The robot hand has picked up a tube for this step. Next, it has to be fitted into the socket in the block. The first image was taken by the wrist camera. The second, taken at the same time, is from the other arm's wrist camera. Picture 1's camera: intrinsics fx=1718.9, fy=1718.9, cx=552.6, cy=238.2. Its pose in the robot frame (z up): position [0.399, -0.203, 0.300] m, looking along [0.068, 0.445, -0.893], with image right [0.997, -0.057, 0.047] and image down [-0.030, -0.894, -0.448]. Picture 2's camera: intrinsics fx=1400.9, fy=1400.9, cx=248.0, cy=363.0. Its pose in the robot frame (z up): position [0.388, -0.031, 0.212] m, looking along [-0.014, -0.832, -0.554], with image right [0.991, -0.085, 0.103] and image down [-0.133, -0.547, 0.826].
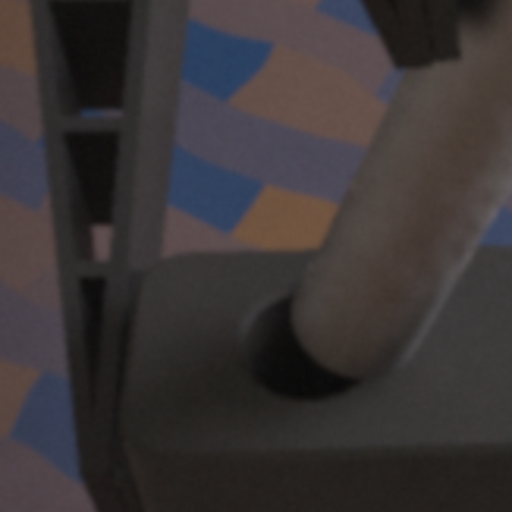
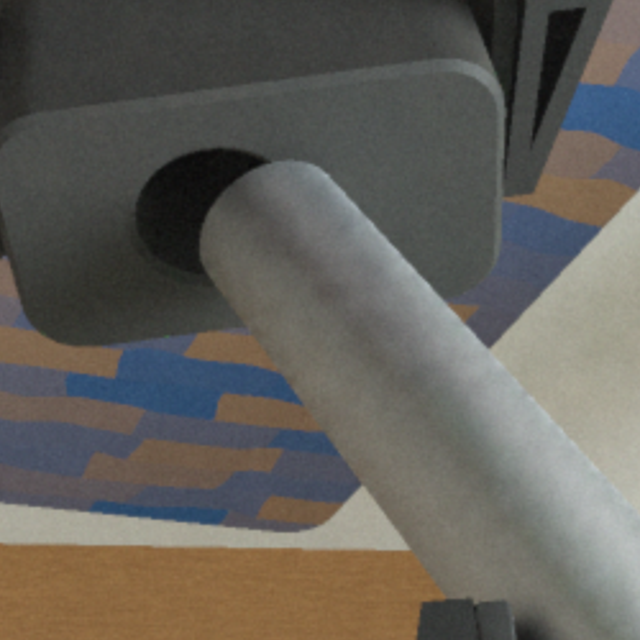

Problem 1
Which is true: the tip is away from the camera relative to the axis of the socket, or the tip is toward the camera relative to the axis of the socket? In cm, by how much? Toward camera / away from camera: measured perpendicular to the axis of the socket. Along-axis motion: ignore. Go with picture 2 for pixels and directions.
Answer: Toward, 0.02 cm
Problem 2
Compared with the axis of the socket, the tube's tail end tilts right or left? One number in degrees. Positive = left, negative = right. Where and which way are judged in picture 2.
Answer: -20.6
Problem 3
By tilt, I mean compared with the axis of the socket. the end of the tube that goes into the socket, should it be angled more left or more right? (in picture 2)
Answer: right
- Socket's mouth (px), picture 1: [310, 340]
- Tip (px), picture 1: [355, 323]
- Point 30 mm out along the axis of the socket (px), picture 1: [287, 151]
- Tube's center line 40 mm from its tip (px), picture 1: [491, 70]
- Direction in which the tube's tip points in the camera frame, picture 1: [-0.39, 0.60, 0.70]
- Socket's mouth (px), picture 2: [214, 219]
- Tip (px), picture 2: [270, 228]
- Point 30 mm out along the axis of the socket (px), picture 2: [241, 465]
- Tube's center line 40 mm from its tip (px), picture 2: [522, 534]
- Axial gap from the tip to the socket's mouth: 0.26 cm
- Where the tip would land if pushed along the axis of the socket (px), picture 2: [267, 210]
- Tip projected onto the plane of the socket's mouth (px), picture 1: [356, 337]
